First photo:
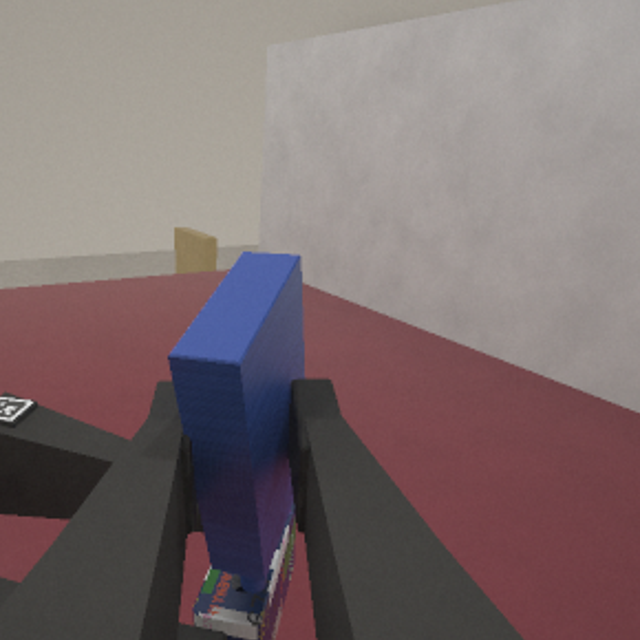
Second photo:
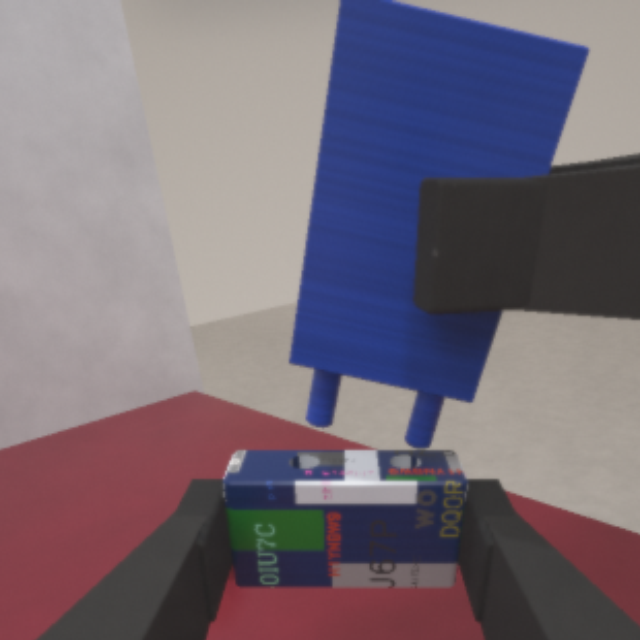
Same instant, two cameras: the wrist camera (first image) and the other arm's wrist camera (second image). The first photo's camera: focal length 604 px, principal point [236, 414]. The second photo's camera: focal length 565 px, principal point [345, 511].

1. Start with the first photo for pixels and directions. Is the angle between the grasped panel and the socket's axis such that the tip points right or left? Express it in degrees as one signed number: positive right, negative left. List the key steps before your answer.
Tip at [267, 546]
50 mm back along its center line: [252, 403]
If it were straight, that would be at [269, 381]
The difference has a component of 17.2 px left
At about 4.49 px/mm, that's 17.2 / 4.49 = 3.8 mm
Its rear end leans asin(3.8 / 50) = 4° that way, so its tip points right
Answer: +4

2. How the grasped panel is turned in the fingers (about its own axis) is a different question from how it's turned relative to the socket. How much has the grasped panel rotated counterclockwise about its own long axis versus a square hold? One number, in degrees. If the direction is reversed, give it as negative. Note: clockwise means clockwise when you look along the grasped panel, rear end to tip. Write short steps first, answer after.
Across its tip, its midline runs from [256, 544] to [278, 549]
Square in the fingers, that would run from [255, 547] to [278, 546]
So it's rolled about 19° clockwise
Answer: -19

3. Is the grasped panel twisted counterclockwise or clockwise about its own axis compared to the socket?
clockwise

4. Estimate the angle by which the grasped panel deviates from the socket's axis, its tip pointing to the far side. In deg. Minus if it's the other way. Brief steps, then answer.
Tip at [267, 546]
50 mm back along its center line: [252, 403]
If it were straight, that would be at [269, 381]
The difference has a component of 18.4 px to the near side
At about 2.08 px/mm, that's 18.4 / 2.08 = 8.8 mm
Its rear end leans asin(8.8 / 50) = 10° that way, so its tip points to the far side
Answer: +10

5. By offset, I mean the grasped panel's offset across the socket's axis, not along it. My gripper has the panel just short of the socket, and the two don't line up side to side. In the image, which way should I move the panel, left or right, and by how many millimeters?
Left, 3.5 mm

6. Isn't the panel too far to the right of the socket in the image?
Yes

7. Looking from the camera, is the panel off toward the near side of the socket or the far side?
Near side

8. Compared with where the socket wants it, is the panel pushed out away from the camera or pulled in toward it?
Pulled in

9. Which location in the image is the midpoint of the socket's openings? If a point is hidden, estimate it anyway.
[254, 551]

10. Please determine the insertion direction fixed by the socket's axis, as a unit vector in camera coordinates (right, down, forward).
[0.01, 0.87, 0.50]

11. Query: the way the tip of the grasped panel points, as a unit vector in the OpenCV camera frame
[0.10, 0.76, 0.64]

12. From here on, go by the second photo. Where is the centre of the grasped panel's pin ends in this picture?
[368, 433]

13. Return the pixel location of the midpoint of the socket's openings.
[354, 461]

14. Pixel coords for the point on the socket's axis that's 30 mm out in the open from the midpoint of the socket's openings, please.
[355, 331]

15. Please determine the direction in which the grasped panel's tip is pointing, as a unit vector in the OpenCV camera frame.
[-0.19, 0.83, 0.53]

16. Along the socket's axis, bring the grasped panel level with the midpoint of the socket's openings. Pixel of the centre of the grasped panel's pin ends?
[367, 454]

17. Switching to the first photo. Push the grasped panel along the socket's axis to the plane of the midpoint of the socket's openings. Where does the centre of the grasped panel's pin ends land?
[267, 561]
